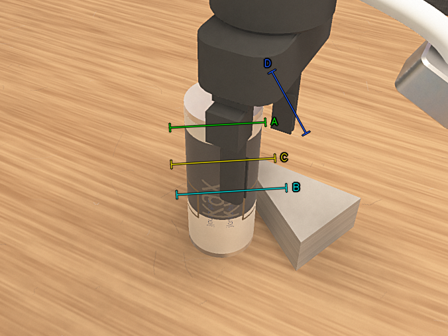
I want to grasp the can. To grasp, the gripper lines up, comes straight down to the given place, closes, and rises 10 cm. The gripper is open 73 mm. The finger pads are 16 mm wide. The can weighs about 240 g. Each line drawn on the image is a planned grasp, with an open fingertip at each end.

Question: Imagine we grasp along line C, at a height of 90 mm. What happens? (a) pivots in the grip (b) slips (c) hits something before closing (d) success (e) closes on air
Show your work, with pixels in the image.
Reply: Open fingertips: (171, 164) and (275, 158)
Way in: clear.
The fingers overlap it by 44 mm from their tips.
Width at the pads: 51 mm
Once gripped, the pads press on it about 10° from head-on.
Weight: about 240 g
Center of mass: (222, 173), 12 mm horizontally from the middle of where it's gripped
The pads can hold that.
Answer: d
